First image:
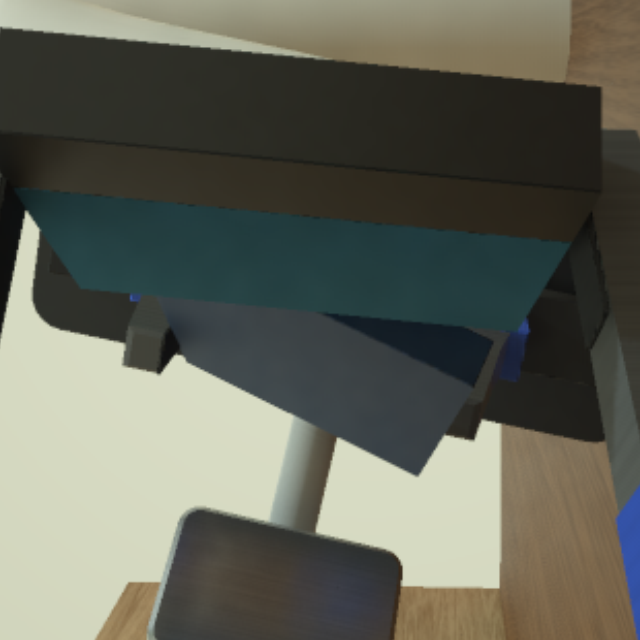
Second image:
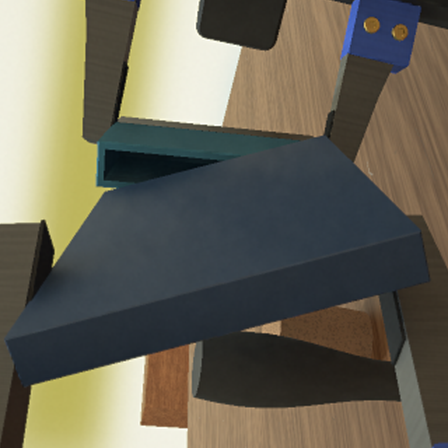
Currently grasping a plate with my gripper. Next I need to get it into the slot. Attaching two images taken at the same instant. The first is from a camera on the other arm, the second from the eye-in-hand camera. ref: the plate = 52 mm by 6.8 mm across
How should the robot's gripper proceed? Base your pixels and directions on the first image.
Twist the plate 20 deg clockwise, as seen from its tail end. Then slide it straight in.
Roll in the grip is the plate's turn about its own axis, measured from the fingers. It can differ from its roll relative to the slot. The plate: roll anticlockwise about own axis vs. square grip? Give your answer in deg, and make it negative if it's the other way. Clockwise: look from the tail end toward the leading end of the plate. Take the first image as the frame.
14
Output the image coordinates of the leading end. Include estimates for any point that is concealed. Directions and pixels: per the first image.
(304, 278)
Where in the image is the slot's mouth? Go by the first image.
(303, 271)
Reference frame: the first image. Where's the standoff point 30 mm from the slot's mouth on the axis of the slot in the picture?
(307, 333)
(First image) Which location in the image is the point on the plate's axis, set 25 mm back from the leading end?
(305, 329)
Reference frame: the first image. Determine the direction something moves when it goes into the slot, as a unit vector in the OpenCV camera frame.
[0.04, -0.41, -0.91]
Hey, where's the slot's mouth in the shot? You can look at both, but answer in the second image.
(218, 175)
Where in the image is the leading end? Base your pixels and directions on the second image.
(218, 177)
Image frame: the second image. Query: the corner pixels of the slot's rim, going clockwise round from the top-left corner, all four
(104, 149), (330, 170), (326, 200), (103, 180)
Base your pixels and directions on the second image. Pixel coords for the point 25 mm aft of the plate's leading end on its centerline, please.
(219, 202)
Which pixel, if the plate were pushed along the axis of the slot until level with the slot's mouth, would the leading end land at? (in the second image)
(218, 175)
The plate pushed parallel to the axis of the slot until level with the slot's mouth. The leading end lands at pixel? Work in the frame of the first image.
(303, 272)
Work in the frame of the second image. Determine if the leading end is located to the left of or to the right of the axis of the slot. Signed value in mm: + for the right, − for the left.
0
